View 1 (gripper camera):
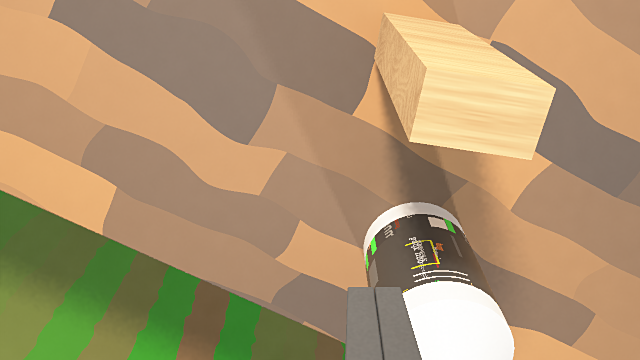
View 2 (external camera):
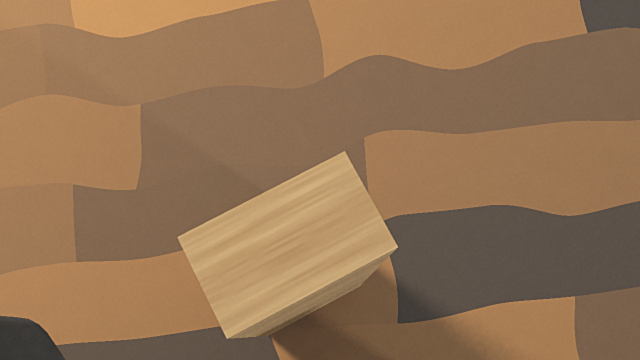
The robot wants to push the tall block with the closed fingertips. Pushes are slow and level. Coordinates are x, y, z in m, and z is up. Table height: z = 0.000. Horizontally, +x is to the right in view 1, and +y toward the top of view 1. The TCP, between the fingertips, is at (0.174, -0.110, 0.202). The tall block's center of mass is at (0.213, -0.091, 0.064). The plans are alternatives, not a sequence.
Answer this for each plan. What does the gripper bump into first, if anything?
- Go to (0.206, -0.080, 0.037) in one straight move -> The tall block
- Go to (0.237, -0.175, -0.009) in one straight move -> The tall block
